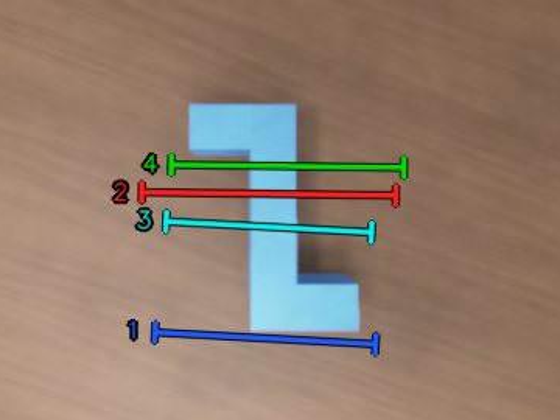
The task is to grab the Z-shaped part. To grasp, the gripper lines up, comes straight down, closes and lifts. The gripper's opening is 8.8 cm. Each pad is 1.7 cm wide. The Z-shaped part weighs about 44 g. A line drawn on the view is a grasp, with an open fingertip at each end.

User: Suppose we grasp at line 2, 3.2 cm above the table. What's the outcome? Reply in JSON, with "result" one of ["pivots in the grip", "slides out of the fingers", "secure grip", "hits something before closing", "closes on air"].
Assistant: {"result": "closes on air"}
